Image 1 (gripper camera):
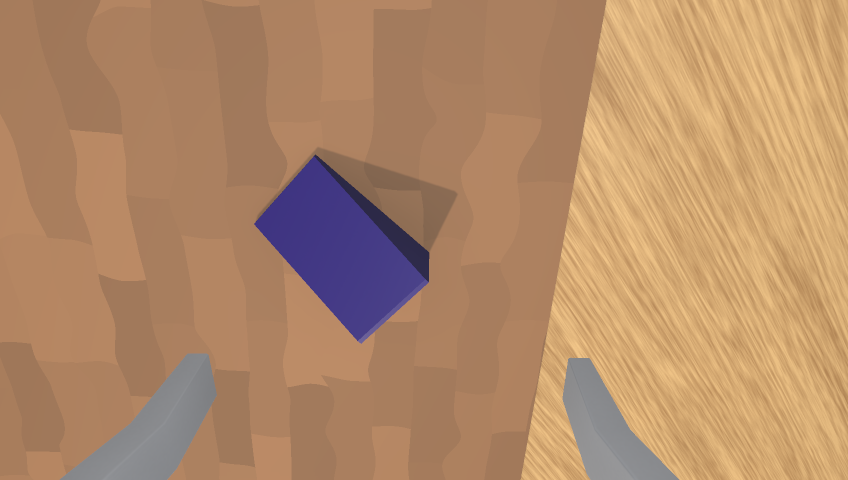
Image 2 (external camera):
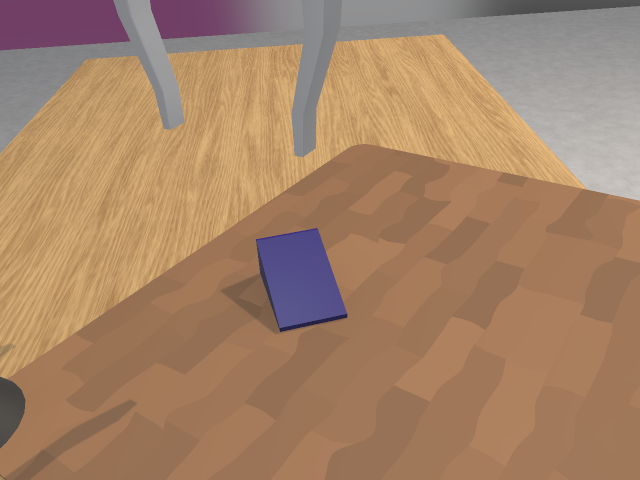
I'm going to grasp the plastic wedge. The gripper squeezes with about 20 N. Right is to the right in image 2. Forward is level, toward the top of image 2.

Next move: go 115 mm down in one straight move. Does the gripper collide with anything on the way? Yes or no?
Yes
